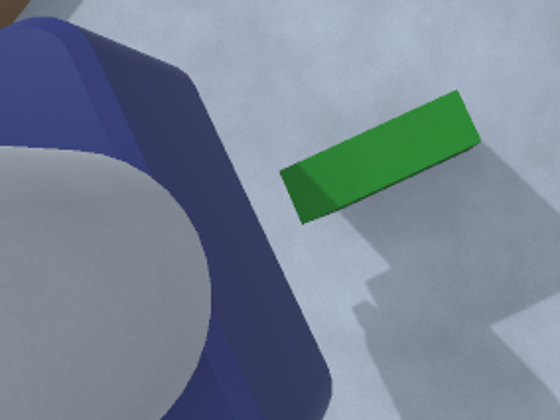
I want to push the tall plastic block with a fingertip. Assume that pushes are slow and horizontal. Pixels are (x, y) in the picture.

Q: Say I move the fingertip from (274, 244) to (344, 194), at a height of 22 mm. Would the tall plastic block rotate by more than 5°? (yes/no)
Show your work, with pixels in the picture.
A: In the picture, it goes mostly right.
The center of mass is at (389, 158).
The push's line passes through the center of mass.
Pushing right, through the center of mass, slides it with almost no turn.
Answer: no
